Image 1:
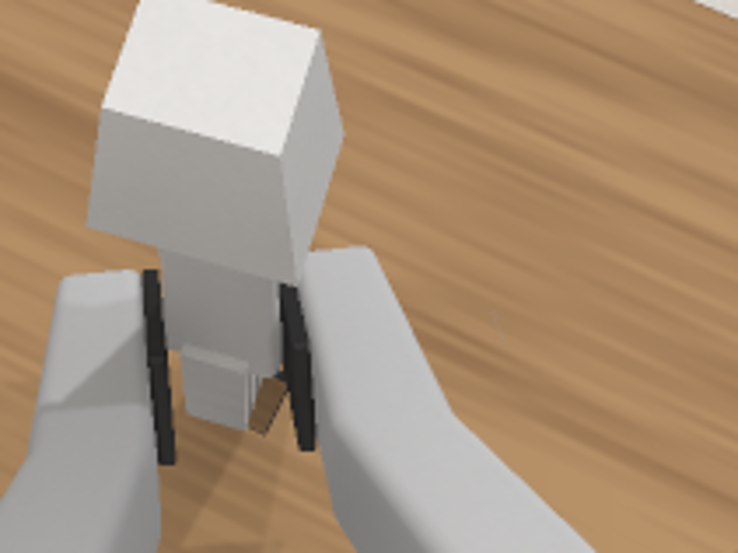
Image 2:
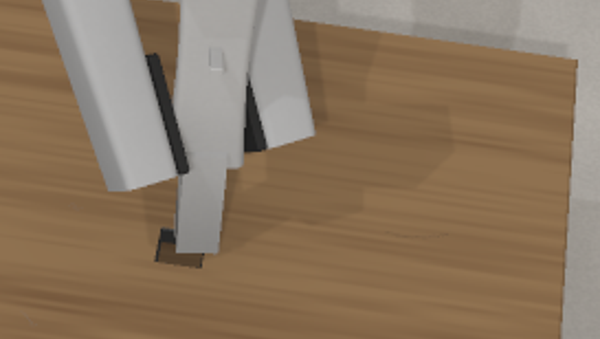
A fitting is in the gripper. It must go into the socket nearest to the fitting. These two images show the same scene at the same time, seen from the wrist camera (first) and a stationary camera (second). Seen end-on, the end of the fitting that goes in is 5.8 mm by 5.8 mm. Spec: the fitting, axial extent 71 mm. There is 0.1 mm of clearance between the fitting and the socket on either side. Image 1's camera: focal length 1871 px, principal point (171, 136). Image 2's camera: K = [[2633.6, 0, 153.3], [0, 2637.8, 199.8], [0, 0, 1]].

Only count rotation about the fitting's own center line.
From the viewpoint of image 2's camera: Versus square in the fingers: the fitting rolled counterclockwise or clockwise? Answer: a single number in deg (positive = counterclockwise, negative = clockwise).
-23

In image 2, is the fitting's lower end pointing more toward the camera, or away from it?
away

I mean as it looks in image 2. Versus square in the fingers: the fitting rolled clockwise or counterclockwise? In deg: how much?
23° clockwise

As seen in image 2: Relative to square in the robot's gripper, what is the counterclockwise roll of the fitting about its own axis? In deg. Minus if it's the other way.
-23
